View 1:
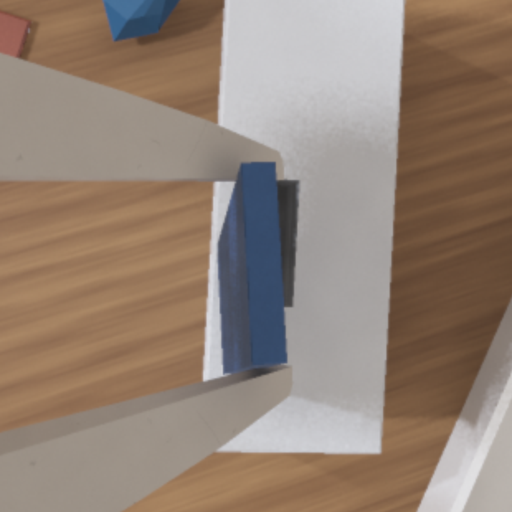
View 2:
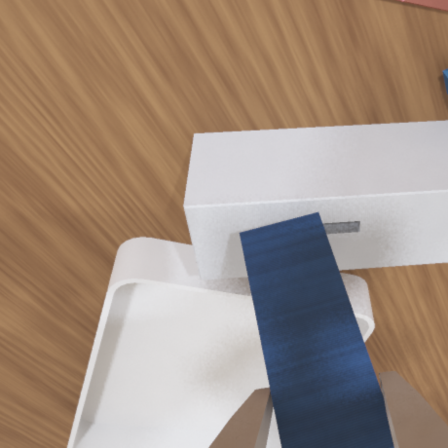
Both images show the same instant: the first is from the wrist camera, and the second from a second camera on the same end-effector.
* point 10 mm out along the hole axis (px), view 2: (323, 252)
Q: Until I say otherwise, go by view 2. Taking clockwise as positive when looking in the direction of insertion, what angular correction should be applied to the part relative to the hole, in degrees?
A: 6°
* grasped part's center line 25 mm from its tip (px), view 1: (239, 296)
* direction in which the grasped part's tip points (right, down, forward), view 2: [-0.26, -0.63, 0.73]
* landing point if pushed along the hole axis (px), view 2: (279, 210)
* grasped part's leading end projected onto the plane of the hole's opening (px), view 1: (229, 305)
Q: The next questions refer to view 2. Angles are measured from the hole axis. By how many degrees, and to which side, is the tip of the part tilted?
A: 10° to the left
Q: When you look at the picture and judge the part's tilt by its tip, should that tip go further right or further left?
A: The tip should go further right.
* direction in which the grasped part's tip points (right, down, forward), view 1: [-0.21, 0.18, 0.96]
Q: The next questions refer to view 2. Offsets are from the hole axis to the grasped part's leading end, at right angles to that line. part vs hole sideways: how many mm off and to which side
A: 13.0 mm, left
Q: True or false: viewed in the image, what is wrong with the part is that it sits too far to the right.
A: False
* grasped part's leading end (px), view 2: (280, 226)
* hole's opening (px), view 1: (283, 243)
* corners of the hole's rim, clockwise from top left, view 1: (273, 178), (300, 180), (292, 307), (266, 306)
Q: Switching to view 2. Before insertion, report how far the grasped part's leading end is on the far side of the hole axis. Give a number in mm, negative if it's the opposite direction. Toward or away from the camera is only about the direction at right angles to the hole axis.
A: -10.4
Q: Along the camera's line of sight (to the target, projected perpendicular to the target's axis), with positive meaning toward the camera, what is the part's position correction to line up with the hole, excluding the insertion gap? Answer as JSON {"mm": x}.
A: {"mm": -10.4}
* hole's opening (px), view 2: (321, 229)
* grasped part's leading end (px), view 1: (231, 308)
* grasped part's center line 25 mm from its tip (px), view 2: (297, 291)
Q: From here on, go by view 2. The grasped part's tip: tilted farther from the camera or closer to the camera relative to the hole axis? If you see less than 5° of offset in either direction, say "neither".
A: neither
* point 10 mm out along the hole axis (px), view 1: (287, 244)
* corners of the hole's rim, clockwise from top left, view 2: (281, 226), (360, 220), (359, 231), (282, 237)
